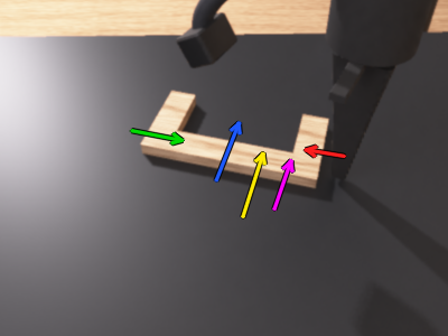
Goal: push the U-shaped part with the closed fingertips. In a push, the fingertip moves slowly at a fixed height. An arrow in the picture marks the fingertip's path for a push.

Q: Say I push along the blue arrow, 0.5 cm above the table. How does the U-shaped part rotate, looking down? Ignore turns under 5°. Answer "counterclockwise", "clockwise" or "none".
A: clockwise
